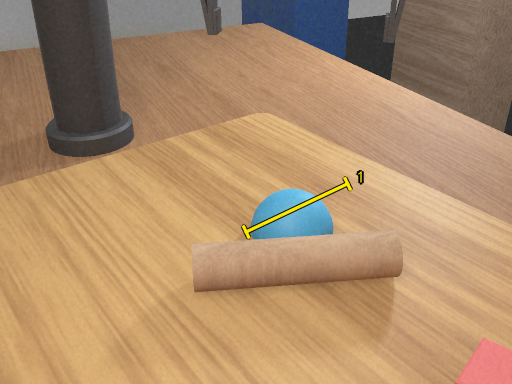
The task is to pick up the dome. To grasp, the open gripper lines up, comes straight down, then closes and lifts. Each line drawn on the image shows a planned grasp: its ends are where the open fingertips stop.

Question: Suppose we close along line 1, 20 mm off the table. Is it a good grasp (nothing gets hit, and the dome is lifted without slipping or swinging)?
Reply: No
